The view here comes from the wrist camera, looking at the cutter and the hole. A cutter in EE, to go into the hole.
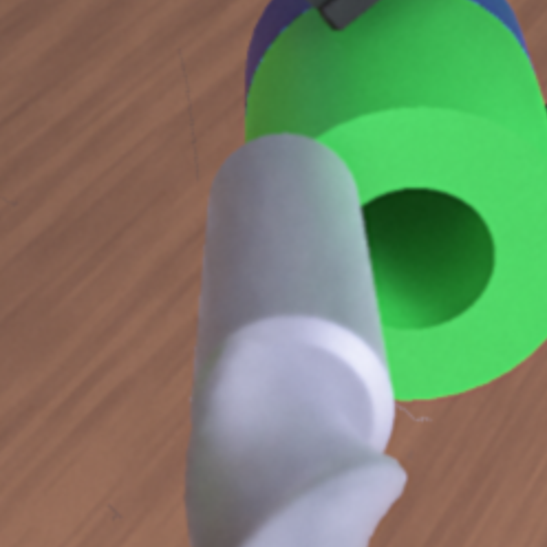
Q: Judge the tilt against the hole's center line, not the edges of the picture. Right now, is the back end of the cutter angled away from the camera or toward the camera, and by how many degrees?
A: Toward the camera, 11.7 degrees
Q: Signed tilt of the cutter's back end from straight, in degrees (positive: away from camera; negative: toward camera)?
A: -11.7°
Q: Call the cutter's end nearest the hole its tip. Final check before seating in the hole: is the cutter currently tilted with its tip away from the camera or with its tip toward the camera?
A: It is tilted with its tip 11.7° away from the camera.
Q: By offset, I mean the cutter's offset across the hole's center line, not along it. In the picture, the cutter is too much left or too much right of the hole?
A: Too much left
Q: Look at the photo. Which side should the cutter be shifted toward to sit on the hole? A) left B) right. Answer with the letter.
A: B
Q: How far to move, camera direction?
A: 6.1 mm away from the camera.
